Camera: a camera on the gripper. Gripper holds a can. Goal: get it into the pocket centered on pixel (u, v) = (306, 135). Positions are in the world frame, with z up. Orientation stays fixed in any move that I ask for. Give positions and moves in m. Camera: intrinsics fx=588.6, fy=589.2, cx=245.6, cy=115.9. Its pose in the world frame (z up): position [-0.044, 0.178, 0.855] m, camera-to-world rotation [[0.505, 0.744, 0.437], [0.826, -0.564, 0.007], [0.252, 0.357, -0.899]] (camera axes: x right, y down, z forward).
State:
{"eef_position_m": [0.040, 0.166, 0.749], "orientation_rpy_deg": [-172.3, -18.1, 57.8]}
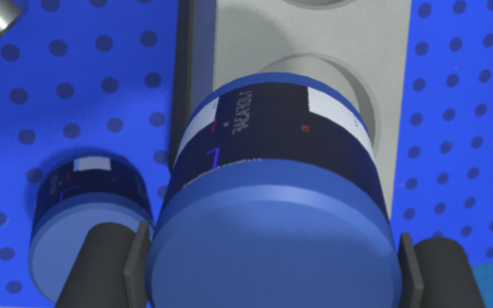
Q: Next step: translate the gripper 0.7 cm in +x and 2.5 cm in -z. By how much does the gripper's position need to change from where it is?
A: [0.007, 0.000, -0.025]
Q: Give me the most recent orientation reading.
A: [-172.3, -18.1, 57.8]
